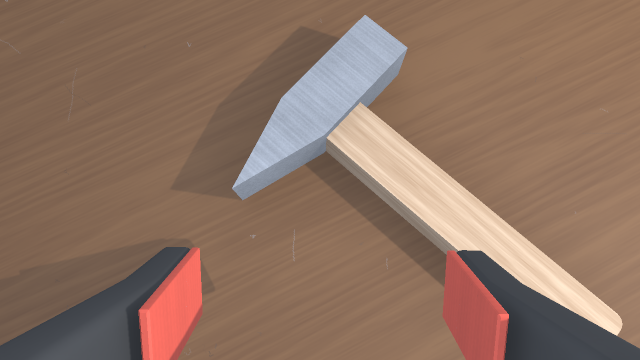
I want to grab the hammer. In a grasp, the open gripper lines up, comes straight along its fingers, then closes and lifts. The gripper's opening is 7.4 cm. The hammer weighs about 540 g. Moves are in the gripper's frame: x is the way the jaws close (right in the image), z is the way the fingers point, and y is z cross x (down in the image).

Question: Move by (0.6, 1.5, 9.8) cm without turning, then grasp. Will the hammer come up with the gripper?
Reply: No.

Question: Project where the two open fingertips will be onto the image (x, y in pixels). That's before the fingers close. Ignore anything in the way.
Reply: (263, 228) and (402, 230)

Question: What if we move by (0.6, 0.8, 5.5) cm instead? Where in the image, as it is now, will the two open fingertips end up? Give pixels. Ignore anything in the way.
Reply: (251, 243) and (421, 245)

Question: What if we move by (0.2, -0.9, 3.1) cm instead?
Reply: (229, 223) and (428, 225)

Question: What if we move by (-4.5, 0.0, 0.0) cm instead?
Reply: (54, 279) and (296, 282)

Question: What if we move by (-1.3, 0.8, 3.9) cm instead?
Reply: (197, 258) and (383, 260)
